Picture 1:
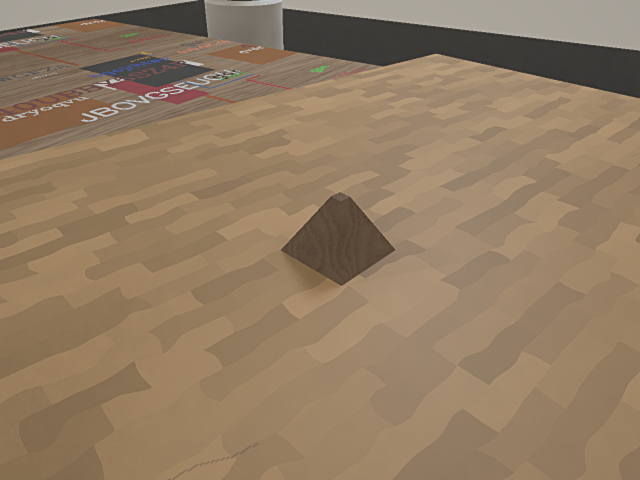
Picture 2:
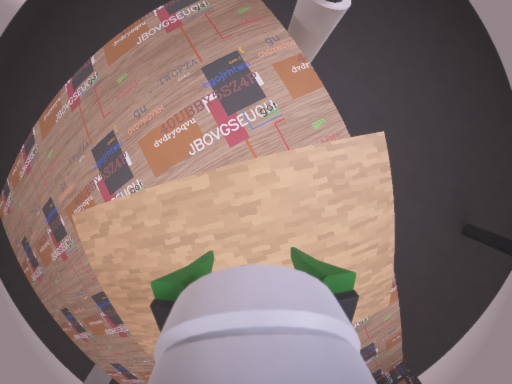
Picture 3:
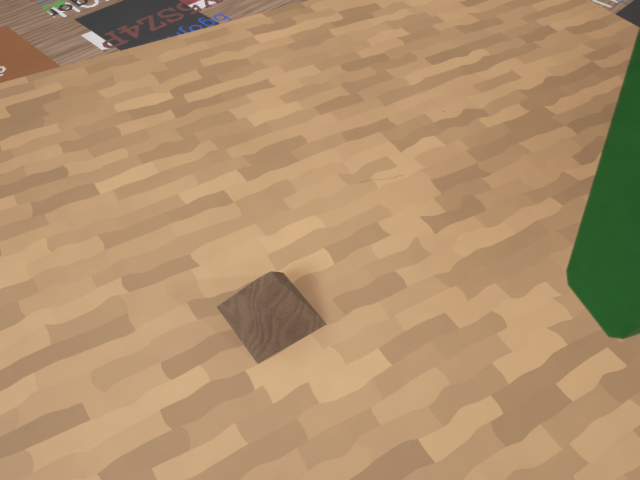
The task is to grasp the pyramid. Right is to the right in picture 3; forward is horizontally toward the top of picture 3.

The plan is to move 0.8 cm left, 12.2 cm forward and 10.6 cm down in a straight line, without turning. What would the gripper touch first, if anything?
Nothing
